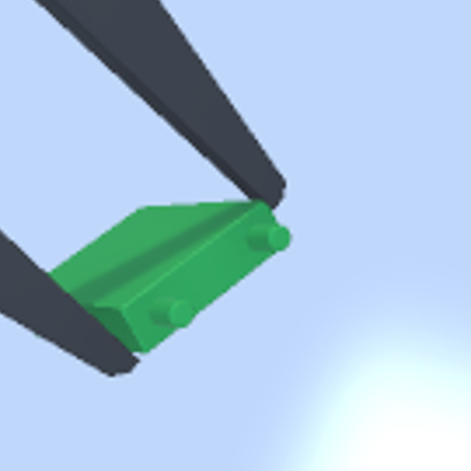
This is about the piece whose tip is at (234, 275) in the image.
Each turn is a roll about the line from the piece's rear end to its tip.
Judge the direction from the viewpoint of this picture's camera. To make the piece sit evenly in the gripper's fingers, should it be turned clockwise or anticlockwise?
Anticlockwise
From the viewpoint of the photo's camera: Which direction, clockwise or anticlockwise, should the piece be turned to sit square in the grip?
Anticlockwise
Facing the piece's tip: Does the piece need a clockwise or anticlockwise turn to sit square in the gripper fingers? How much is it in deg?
Anticlockwise, 14°
